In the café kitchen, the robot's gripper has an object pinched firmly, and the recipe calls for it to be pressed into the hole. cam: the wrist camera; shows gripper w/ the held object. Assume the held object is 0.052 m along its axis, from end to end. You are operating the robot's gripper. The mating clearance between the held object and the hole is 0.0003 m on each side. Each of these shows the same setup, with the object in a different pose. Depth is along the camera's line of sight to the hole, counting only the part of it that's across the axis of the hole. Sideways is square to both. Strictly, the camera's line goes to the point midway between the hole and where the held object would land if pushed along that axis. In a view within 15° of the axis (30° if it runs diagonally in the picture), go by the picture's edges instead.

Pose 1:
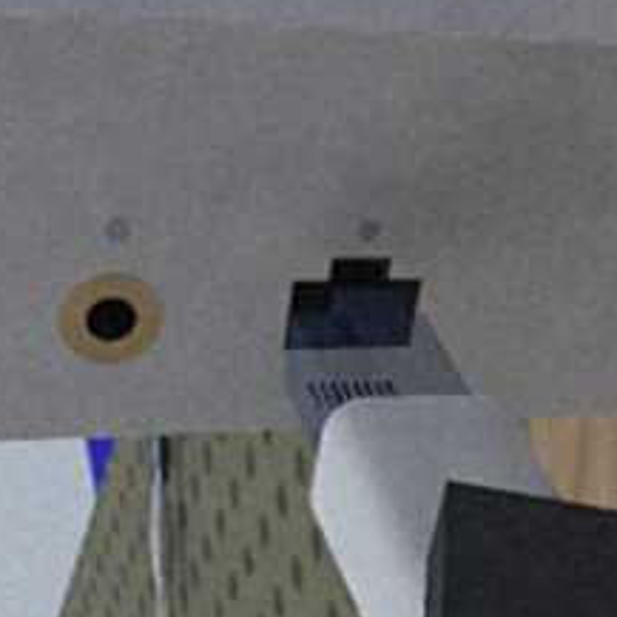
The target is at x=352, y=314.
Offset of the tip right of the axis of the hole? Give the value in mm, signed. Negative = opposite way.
-1.3
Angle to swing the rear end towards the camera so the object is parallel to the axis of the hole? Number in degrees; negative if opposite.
0
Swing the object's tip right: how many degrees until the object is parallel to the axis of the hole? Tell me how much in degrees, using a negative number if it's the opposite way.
0
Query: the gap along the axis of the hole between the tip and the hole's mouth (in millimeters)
10.6

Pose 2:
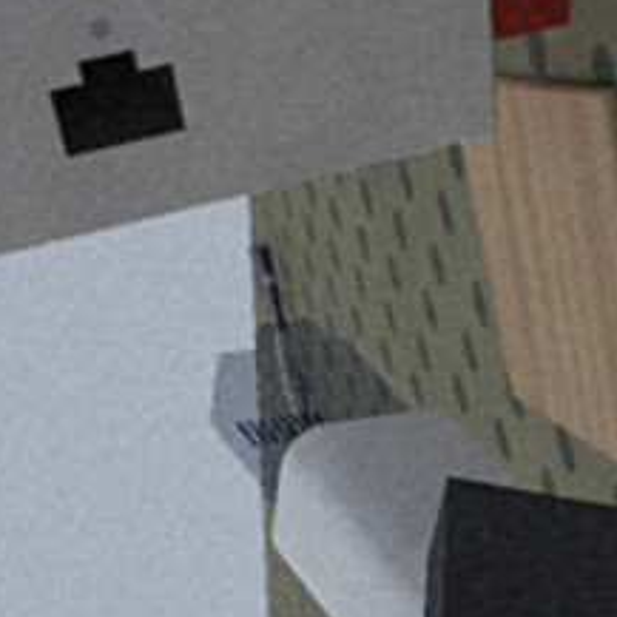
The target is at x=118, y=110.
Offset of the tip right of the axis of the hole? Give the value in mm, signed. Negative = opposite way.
3.0
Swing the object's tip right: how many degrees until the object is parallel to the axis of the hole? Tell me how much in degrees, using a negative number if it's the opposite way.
11
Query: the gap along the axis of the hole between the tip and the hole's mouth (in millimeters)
46.2

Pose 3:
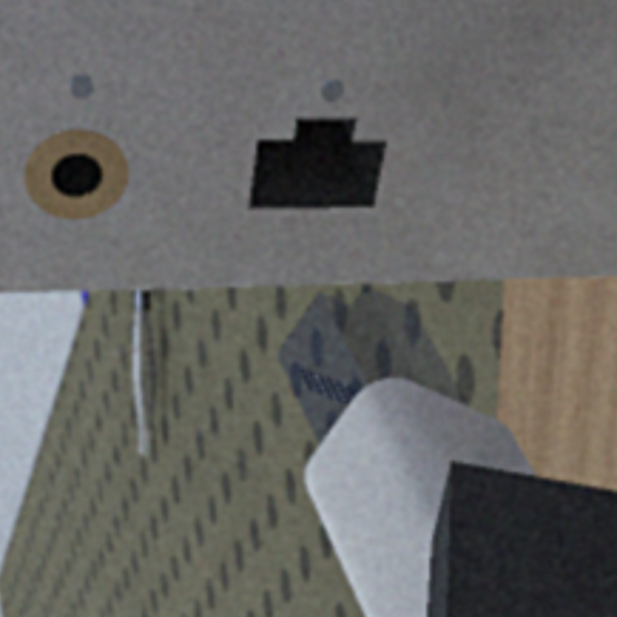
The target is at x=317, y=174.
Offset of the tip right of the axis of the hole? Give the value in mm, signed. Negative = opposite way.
-3.3
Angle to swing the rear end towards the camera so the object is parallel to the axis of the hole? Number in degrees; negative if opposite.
-5
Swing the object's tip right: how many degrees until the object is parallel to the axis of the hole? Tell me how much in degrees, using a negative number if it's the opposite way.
2
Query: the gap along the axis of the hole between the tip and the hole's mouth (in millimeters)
22.6

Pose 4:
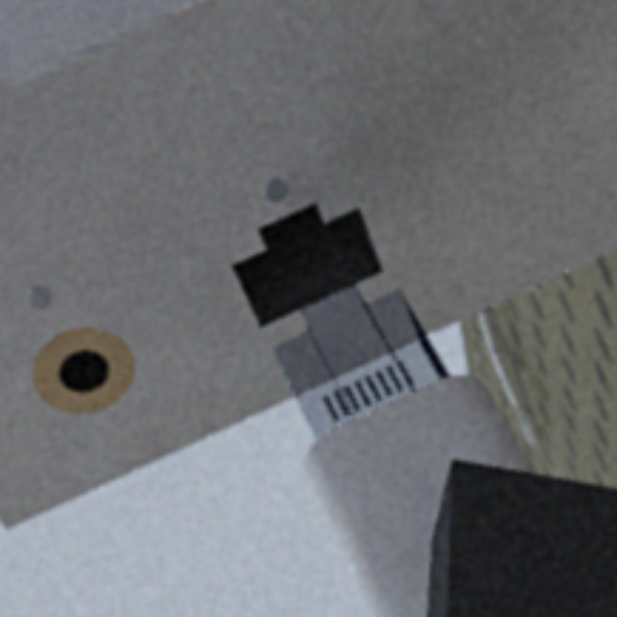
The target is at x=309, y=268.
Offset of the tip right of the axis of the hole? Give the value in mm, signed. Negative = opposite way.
-0.2
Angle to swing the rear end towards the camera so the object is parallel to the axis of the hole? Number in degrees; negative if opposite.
0
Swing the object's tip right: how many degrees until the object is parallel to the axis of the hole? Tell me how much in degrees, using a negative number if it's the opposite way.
0
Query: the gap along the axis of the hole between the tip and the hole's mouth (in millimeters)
12.0

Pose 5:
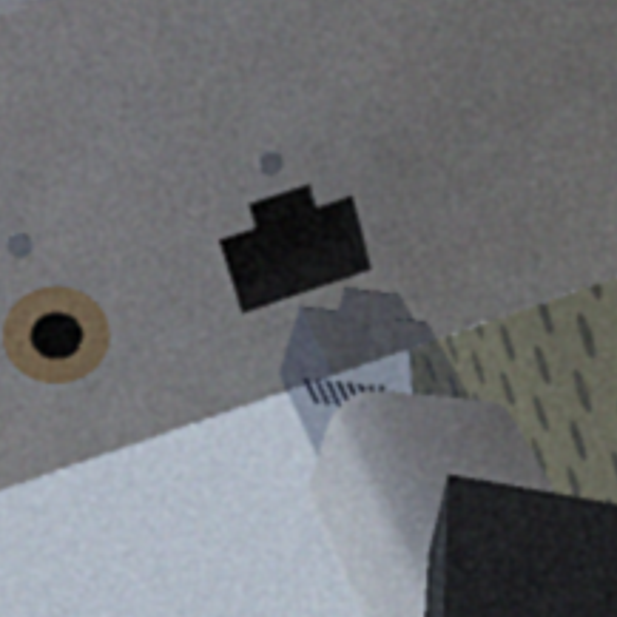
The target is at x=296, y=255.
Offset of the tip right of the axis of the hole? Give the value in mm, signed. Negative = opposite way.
0.1
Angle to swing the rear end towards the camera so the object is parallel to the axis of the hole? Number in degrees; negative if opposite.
8
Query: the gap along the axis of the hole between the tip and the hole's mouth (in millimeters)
10.8

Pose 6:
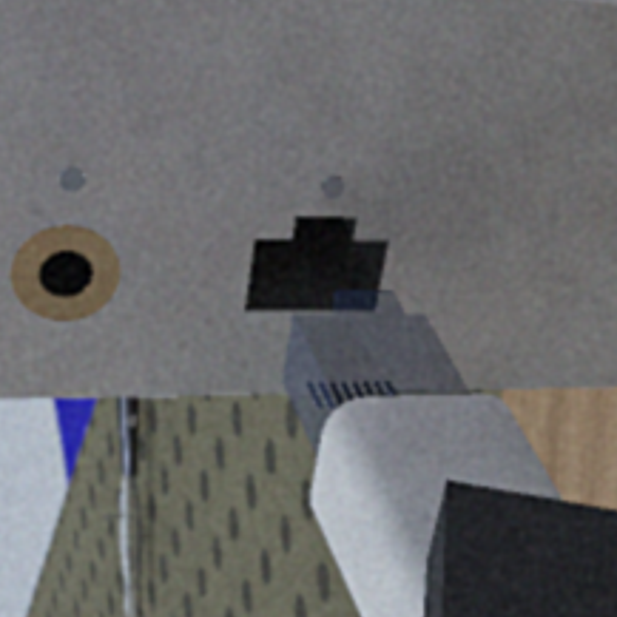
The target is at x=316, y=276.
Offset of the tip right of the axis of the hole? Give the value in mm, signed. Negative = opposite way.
0.0
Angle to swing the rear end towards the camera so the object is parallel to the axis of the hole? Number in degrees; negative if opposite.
0
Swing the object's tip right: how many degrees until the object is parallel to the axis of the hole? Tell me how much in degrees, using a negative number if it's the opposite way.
0
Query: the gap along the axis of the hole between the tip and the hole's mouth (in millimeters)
10.6

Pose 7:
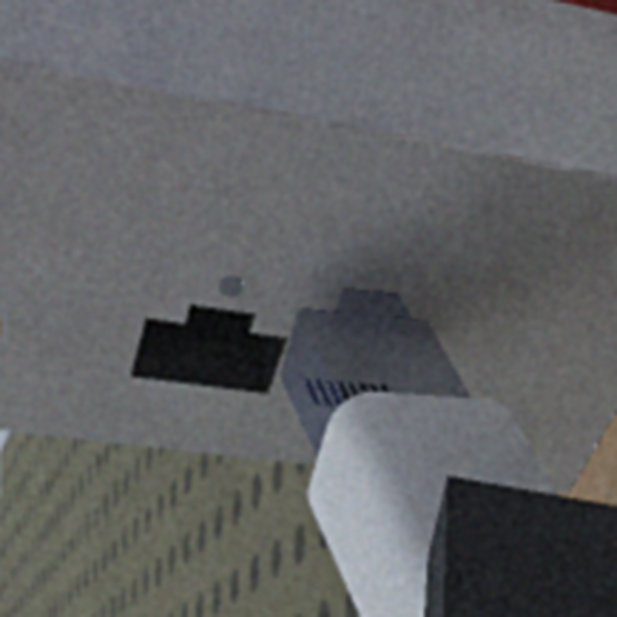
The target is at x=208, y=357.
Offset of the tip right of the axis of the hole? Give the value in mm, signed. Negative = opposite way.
12.2
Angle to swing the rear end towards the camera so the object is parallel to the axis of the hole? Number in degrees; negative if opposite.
-10
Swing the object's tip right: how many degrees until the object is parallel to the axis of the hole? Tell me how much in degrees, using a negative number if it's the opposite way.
11
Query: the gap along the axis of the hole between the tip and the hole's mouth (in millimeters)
3.7

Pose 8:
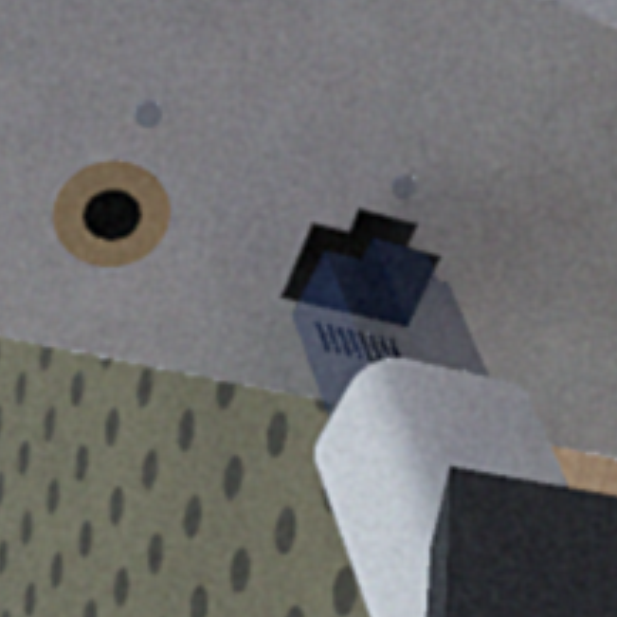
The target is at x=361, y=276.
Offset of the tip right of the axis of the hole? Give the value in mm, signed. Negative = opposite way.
-0.2
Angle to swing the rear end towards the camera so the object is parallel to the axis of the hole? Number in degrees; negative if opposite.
5
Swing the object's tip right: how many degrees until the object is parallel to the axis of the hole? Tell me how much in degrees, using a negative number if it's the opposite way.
-5
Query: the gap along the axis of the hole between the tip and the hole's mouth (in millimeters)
3.0
